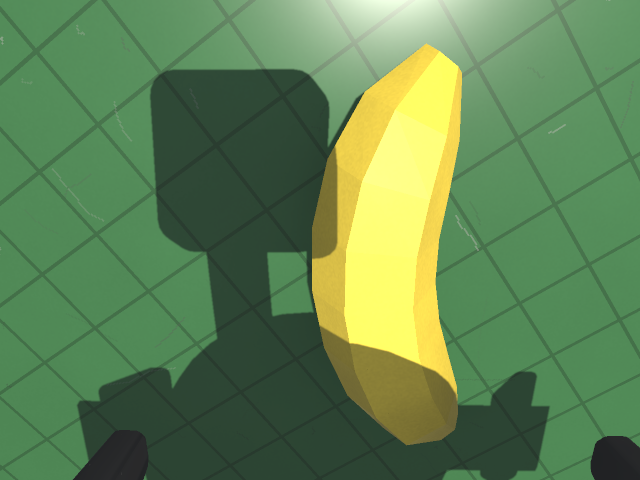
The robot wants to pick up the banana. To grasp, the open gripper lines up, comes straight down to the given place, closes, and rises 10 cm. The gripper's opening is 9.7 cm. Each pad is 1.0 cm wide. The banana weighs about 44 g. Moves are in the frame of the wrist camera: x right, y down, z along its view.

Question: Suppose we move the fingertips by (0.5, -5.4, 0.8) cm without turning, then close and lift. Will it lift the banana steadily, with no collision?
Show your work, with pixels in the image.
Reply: Open fingertips: (180, 204) and (594, 207)
Their height above the table: 1.0 cm
Way in: clear.
The fingers overlap it by 1.6 cm from their tips.
Width at the pads: 3.0 cm
Once gripped, the pads press on it about 5° from head-on.
Weight: about 44 g
Center of mass: (390, 283), 1.9 cm horizontally from the middle of where it's gripped
The pads can hold that.
Answer: Yes
